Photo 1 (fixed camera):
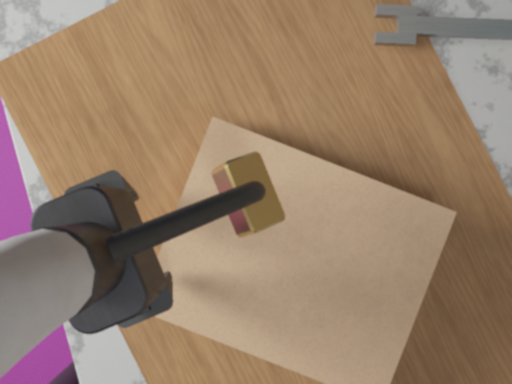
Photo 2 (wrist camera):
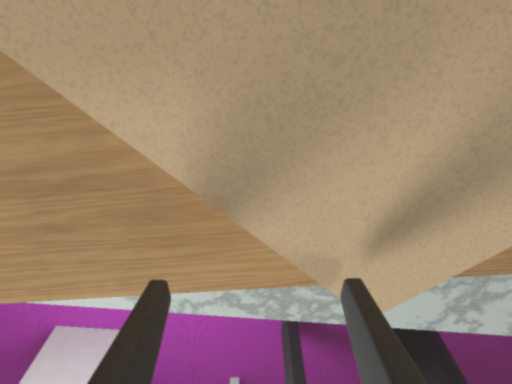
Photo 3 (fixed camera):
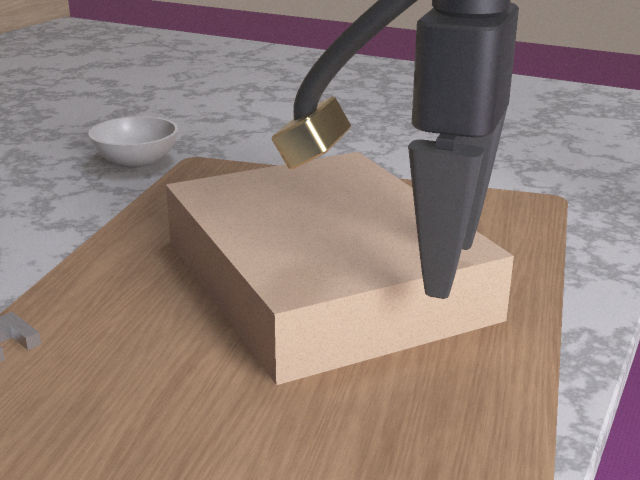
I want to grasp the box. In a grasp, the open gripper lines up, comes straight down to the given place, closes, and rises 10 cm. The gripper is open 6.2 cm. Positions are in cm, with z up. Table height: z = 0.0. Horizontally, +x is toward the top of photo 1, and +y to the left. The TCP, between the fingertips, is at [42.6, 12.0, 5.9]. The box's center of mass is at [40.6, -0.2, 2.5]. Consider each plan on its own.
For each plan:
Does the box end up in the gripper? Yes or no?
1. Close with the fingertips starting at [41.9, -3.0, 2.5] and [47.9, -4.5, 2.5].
No
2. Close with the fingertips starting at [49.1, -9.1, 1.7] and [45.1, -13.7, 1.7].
No
